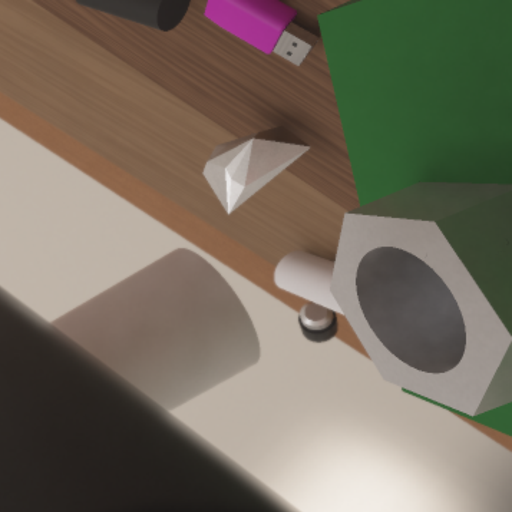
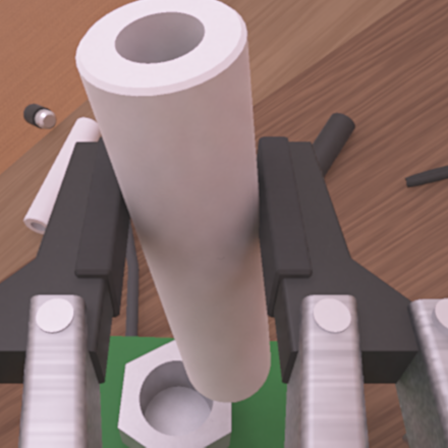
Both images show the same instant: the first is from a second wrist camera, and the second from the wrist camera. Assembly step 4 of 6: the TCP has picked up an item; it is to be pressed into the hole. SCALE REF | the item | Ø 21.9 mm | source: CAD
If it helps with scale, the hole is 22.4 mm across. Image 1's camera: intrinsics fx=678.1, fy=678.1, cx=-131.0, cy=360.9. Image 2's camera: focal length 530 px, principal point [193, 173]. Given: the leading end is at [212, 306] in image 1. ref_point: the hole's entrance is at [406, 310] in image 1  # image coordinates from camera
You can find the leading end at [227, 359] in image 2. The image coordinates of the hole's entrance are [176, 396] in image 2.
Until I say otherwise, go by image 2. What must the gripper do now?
Tilt the item's tail end 8° right, pivoting on its leading end. Shift the item 13.9 mm left and 1.5 mm away from the camera. Then guide it straight in.
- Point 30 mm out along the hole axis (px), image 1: [227, 381]
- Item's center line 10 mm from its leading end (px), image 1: [156, 338]
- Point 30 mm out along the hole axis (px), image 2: [173, 351]
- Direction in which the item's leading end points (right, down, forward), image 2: [0.14, 0.68, 0.72]
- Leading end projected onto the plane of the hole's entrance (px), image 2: [222, 402]
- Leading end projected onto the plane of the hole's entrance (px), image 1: [395, 231]
